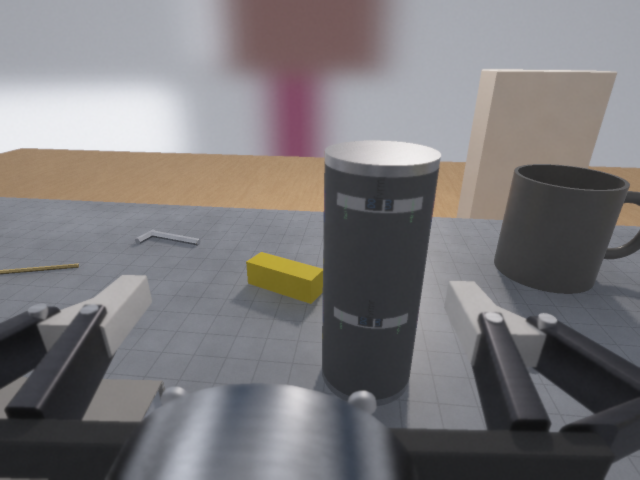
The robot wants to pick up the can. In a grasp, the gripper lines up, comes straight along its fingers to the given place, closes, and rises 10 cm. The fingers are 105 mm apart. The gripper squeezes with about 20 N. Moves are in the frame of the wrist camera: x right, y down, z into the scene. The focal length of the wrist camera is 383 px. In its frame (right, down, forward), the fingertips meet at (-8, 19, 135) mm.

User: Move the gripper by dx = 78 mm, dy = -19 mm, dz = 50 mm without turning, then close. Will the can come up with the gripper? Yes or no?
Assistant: No

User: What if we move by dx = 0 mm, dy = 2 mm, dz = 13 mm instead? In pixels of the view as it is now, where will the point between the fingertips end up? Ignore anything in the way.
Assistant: (299, 293)

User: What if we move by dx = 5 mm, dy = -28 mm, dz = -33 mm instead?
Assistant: (306, 203)

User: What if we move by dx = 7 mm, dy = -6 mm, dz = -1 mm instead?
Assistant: (317, 274)

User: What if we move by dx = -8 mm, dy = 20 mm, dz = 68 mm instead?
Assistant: (289, 311)
